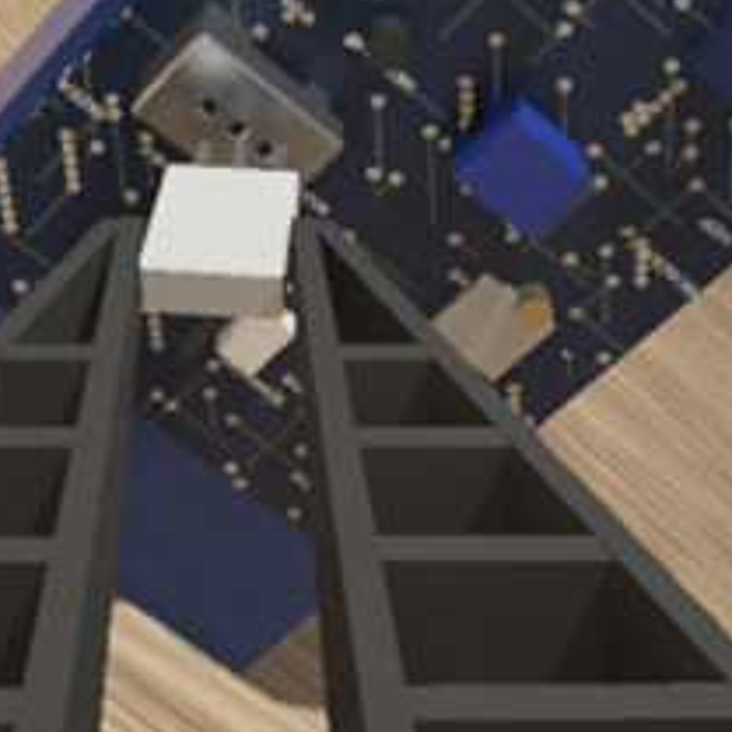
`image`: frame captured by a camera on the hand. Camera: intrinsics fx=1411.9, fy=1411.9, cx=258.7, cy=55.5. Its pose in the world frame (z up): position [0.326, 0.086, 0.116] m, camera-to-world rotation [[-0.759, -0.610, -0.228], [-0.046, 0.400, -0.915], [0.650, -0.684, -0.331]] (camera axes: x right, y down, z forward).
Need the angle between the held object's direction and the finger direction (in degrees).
10
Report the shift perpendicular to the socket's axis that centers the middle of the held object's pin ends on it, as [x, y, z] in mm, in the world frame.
[0.8, 0.0, -0.1]
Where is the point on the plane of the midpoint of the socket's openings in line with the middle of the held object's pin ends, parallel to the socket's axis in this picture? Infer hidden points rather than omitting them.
(244, 134)
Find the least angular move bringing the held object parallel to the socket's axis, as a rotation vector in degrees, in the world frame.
[3, 0, 1]
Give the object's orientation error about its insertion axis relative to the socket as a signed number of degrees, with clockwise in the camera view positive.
-40°
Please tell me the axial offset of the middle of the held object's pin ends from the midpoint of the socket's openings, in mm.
3.0
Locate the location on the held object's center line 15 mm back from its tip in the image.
(224, 233)
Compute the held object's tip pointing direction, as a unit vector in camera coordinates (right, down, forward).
[0.09, -0.42, 0.90]
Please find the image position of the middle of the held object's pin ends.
(242, 148)
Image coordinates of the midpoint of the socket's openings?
(237, 130)
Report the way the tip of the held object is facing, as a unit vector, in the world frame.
[-0.02, -1.00, 0.05]
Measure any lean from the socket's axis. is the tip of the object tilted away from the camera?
no
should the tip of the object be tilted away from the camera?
yes
